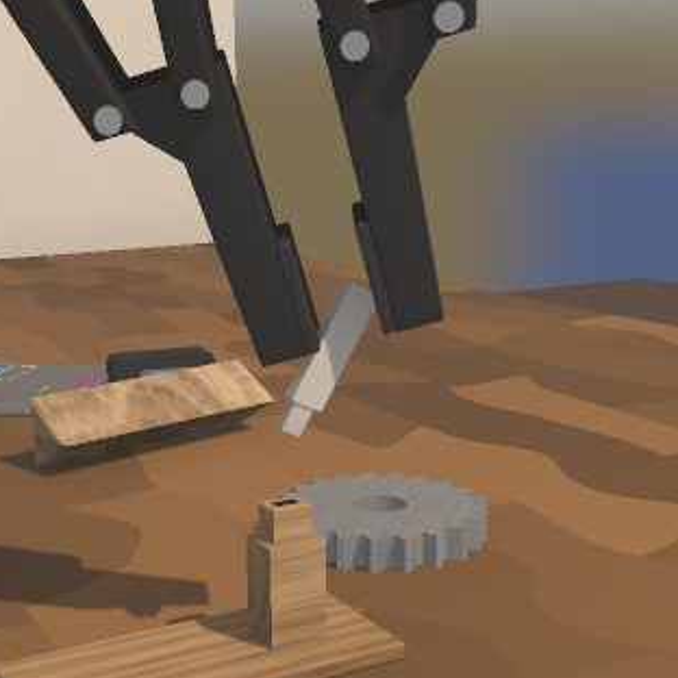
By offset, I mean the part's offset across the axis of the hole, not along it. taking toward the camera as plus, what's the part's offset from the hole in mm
+4.7 mm

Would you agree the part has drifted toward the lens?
Yes

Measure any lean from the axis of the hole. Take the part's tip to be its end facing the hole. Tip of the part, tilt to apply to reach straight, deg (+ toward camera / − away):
-4°

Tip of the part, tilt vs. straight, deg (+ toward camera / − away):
4°

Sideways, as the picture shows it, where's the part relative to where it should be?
Too far right

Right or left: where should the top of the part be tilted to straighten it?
left
